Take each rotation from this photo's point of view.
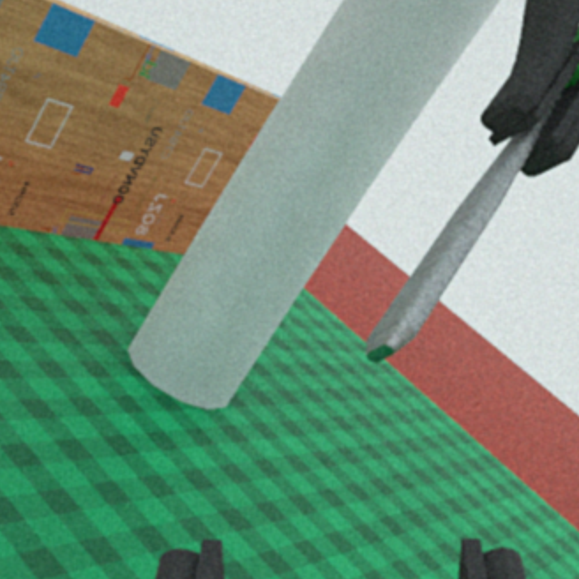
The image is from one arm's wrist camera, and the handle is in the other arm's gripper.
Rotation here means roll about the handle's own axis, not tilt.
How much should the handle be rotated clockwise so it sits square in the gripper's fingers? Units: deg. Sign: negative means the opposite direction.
+6
